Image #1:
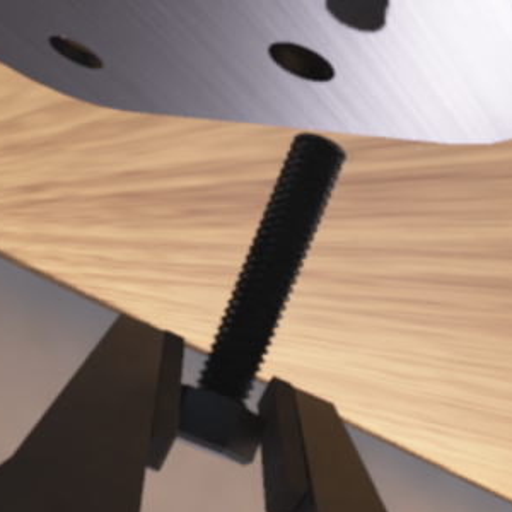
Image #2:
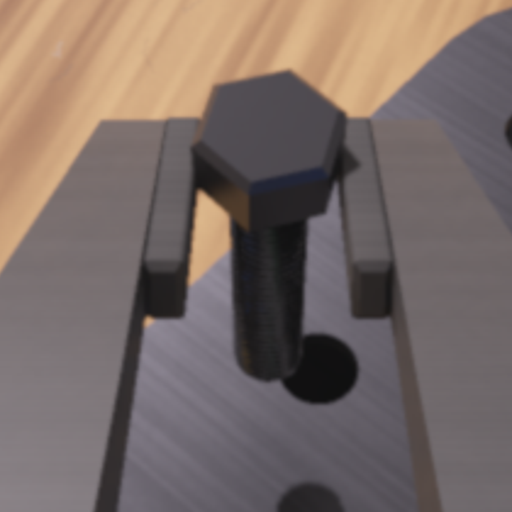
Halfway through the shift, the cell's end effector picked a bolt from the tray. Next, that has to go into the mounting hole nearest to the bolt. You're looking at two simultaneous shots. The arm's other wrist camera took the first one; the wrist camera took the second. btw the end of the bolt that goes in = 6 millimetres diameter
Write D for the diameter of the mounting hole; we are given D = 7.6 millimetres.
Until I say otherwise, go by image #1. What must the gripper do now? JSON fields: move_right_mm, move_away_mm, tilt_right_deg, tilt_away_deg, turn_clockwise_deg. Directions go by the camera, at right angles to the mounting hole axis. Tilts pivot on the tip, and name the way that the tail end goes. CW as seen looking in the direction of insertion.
{"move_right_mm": -5.1, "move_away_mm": 2.2, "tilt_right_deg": 0, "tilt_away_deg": 2, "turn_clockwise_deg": 0}
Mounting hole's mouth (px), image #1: (301, 62)
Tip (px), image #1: (320, 146)
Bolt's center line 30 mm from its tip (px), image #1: (211, 419)
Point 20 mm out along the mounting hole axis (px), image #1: (229, 237)
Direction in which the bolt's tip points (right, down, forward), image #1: [0.37, -0.92, 0.10]
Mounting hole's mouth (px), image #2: (318, 368)
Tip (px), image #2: (267, 352)
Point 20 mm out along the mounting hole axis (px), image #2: (325, 249)
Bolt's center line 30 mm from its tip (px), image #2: (269, 151)
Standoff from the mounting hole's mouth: 8.3 mm
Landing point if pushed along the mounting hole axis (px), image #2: (267, 397)
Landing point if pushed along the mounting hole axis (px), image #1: (350, 73)

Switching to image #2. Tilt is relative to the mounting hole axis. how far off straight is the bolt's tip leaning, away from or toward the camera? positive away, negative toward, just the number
+2.3°
